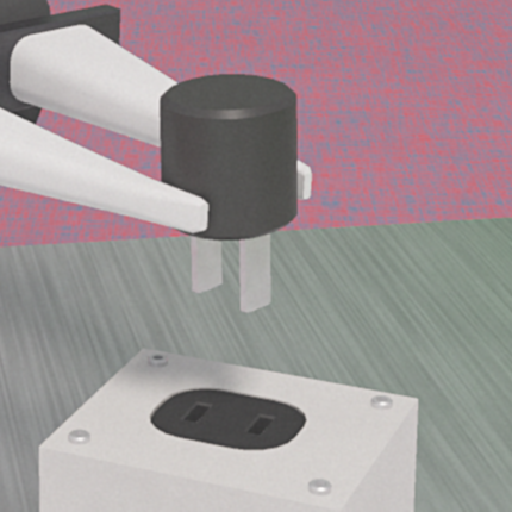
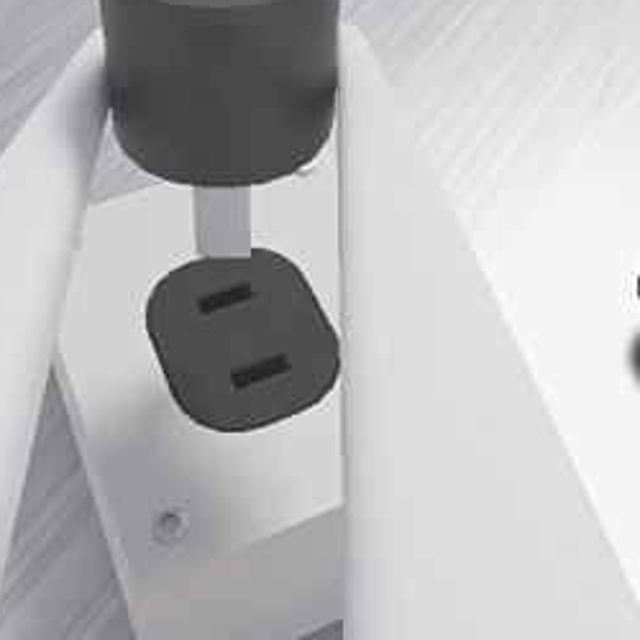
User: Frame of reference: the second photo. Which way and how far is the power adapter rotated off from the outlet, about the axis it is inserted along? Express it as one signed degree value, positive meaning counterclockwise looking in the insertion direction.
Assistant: -24°
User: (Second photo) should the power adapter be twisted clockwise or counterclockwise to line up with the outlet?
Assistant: counterclockwise
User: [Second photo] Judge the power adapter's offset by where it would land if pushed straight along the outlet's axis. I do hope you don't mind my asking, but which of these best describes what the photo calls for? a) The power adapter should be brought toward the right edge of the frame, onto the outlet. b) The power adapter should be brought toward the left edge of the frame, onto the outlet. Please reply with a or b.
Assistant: a
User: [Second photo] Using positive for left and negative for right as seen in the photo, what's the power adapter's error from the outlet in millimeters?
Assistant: +0.9 mm
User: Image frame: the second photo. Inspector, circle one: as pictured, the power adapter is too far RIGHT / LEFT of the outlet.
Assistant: Left
